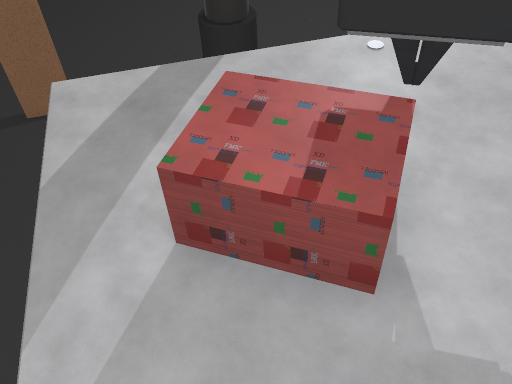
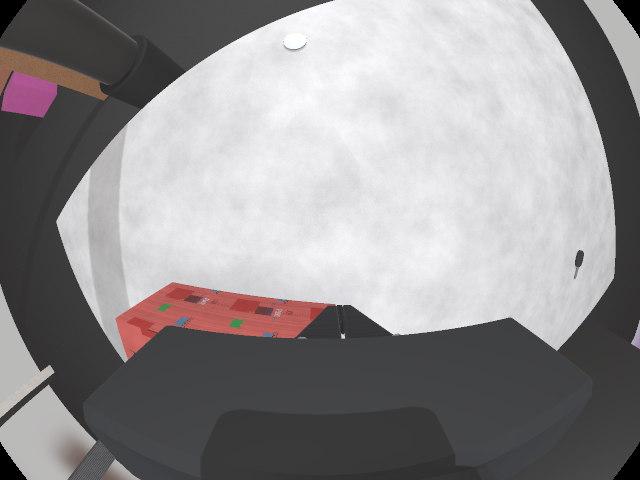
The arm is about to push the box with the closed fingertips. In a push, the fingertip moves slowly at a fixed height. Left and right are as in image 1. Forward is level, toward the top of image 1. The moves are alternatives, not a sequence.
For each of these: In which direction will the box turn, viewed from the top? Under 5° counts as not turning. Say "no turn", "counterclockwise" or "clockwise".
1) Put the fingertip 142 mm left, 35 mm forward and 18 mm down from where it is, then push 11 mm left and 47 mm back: counterclockwise
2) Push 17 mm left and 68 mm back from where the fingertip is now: clockwise
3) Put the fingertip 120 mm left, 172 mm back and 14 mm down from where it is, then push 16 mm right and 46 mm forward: counterclockwise
